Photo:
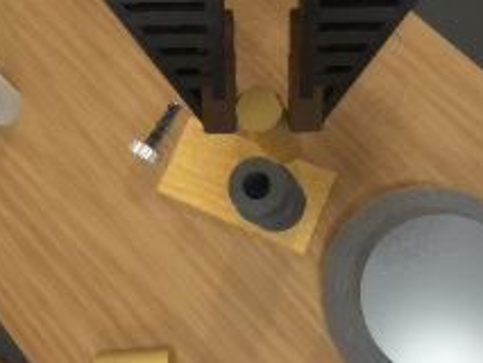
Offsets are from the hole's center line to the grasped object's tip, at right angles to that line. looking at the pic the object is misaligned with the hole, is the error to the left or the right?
to the right
